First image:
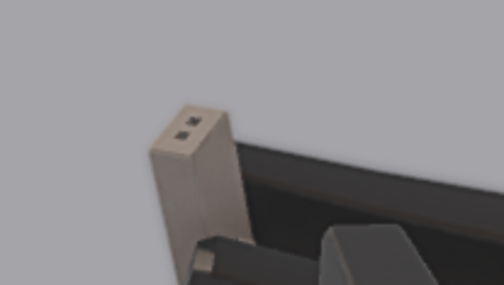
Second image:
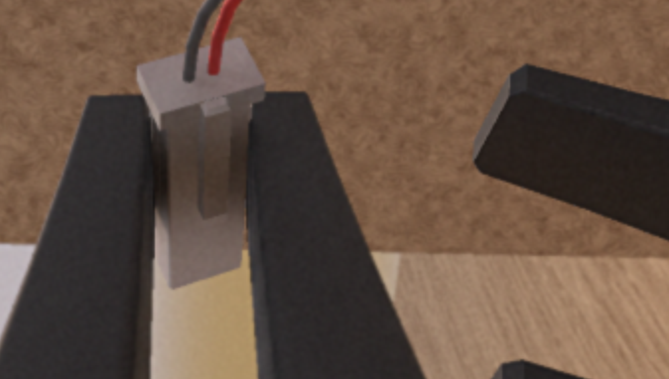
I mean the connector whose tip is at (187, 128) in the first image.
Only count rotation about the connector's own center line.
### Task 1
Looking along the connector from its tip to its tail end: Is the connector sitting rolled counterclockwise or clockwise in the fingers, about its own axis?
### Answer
clockwise
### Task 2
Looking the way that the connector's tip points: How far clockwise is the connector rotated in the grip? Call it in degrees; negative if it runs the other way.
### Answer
-20
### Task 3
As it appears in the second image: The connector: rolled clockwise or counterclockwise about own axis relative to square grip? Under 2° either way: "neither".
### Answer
counterclockwise
